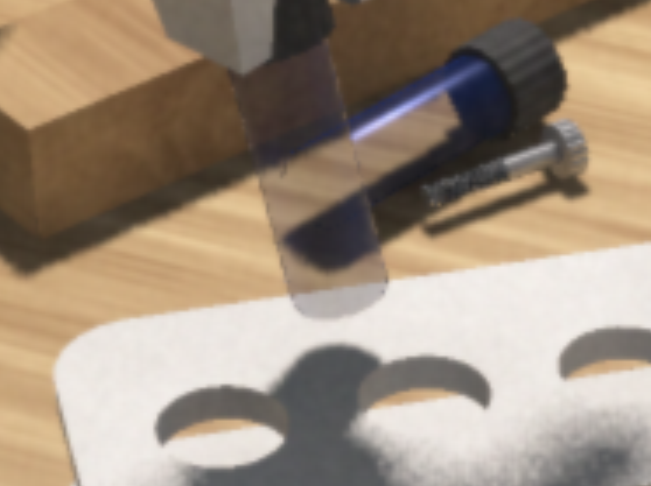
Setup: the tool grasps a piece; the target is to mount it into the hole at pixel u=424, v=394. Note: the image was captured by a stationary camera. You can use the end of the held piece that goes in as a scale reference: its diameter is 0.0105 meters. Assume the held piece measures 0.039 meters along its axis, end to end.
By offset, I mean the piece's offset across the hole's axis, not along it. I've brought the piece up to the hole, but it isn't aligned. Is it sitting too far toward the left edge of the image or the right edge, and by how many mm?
The left edge, 8 mm
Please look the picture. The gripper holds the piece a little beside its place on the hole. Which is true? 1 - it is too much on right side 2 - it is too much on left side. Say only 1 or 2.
2
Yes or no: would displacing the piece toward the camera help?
Yes
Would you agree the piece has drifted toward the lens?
No
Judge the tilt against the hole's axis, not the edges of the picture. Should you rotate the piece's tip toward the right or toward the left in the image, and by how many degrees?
Toward the left, 11°
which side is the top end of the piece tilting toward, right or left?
left
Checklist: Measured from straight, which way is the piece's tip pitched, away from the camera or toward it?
The tip is pitched 9° toward the camera.
